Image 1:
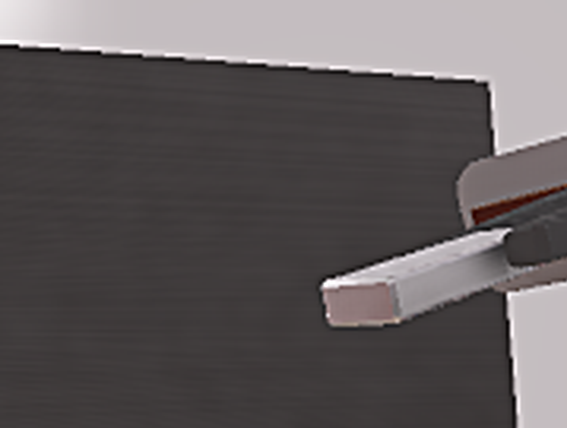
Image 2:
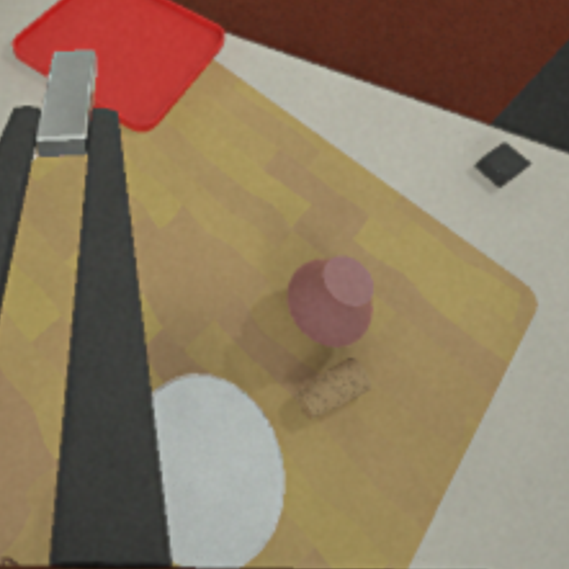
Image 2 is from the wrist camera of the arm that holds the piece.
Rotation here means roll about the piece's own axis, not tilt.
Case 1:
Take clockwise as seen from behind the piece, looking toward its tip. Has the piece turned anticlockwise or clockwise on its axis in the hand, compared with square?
Anticlockwise
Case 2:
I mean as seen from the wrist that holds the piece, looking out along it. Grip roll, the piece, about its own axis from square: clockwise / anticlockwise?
Anticlockwise
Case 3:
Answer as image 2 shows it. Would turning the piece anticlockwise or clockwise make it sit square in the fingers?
Clockwise
